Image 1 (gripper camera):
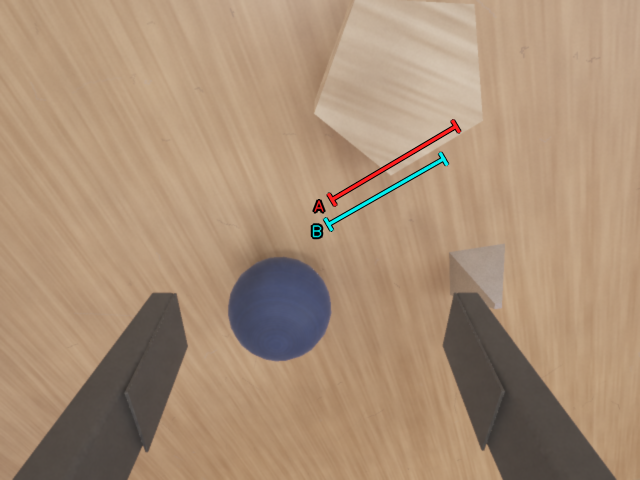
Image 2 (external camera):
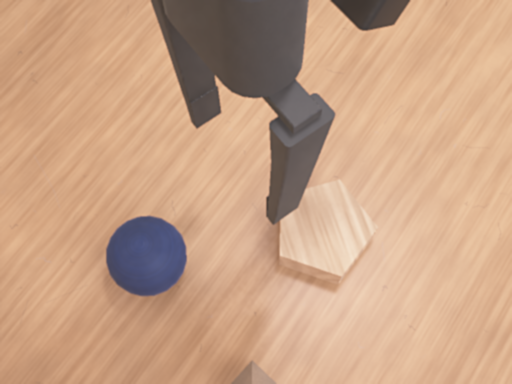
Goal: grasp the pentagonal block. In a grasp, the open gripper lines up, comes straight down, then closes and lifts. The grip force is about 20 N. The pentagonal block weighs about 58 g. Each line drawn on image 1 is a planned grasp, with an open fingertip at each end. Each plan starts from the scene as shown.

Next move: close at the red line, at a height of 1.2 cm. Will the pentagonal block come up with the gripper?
No

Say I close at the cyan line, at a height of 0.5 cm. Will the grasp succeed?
No

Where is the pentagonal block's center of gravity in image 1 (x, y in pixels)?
(398, 83)
